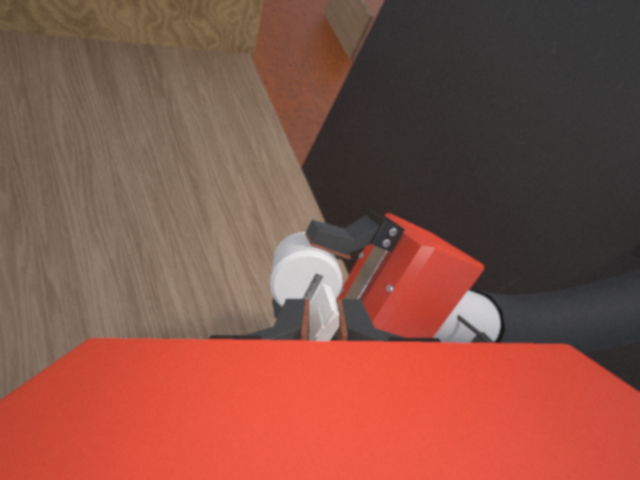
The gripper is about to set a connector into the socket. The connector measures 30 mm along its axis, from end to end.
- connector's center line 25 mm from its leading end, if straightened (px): (322, 331)
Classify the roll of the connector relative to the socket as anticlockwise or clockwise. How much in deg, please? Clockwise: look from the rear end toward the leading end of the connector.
clockwise, 5 degrees
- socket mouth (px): (312, 288)
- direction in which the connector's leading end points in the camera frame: [-0.14, -0.29, 0.95]
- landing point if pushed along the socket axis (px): (314, 284)
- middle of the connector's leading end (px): (317, 300)
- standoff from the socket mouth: 17.0 mm
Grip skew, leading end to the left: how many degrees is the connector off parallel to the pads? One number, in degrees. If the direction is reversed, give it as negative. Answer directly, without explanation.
8
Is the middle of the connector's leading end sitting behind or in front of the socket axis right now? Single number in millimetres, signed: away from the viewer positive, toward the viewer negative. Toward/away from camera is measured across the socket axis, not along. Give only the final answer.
-2.7
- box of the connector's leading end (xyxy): [303, 283, 330, 317]
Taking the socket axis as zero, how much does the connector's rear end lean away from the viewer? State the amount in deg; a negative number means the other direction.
-4
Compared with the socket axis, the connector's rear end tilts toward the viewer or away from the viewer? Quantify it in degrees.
toward, 4 degrees
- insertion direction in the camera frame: [-0.10, -0.35, 0.93]
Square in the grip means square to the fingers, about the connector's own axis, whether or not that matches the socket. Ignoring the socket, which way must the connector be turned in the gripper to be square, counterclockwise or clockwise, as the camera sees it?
It must be turned counterclockwise in the gripper.
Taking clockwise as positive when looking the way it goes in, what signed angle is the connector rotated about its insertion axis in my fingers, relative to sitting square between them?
30°
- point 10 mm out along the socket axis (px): (313, 298)
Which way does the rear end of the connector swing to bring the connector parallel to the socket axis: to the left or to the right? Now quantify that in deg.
left, 3 degrees
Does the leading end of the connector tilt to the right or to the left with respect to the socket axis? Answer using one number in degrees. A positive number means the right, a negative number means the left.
-3
